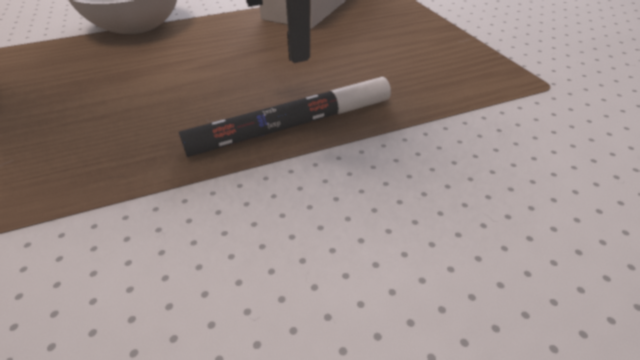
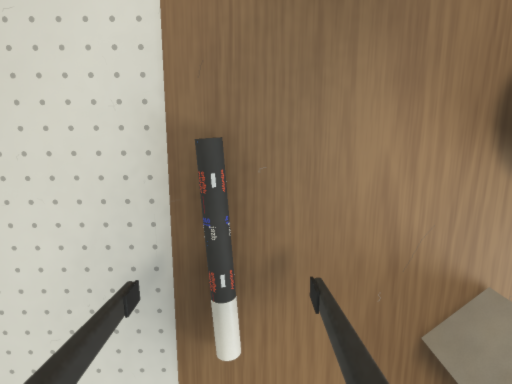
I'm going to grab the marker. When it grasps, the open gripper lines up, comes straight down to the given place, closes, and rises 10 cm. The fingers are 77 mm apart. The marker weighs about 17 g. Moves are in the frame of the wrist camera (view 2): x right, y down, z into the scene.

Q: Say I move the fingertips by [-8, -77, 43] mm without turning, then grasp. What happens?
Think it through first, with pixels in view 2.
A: Open fingertips: [152, 136] and [283, 134]
Their height above the table: 5 mm
Way in: clear.
The fingers overlap it by 11 mm from their tips.
Width at the pads: 15 mm
Once gripped, the pads press on it head-on.
Weight: about 17 g
Center of mass: [219, 252], 70 mm horizontally from the middle of where it's gripped
The pads can hold that.
Answer: It's held firmly, and lifts cleanly.

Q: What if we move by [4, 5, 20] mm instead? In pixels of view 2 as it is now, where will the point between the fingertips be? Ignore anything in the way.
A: [235, 286]

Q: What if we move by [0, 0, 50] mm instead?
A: [232, 263]
